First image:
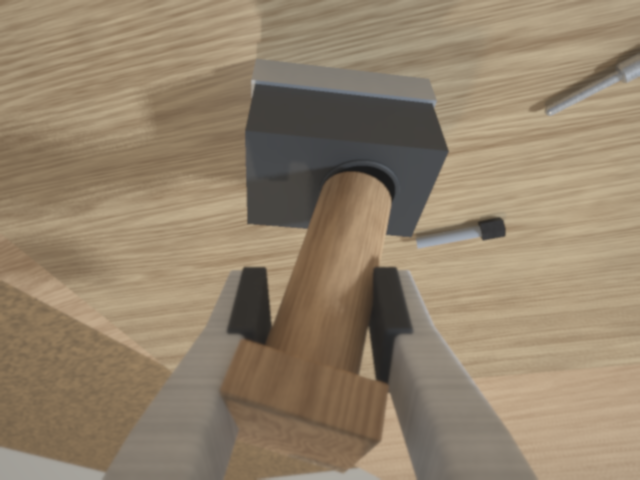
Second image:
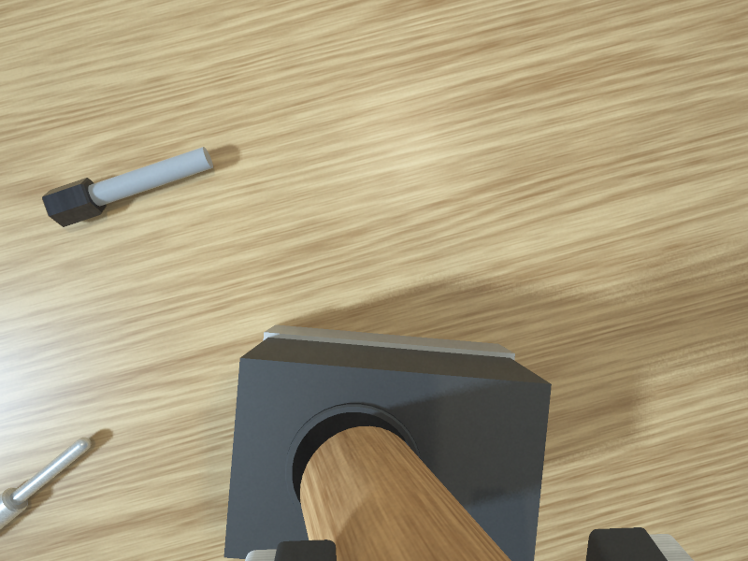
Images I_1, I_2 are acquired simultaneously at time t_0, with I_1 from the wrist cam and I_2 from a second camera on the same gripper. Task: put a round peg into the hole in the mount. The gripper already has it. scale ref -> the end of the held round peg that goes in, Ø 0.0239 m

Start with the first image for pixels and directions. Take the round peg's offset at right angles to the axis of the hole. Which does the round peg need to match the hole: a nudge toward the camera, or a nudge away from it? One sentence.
It needs a nudge away from the camera.

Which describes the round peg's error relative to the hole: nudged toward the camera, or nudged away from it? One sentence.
It's nudged toward the camera.

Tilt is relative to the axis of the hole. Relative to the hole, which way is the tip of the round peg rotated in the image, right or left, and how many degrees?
Right, 14 degrees

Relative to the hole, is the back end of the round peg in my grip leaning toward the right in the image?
No

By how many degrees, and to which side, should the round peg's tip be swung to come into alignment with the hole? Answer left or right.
14 degrees, left

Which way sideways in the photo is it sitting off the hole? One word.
left

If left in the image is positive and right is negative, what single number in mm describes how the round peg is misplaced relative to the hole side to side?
+1.1 mm

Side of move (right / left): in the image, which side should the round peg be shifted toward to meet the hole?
Right

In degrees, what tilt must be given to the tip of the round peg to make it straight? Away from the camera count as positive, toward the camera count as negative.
-2°

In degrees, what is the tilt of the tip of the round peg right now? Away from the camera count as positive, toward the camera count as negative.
+2°

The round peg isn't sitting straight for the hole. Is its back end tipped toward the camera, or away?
Toward
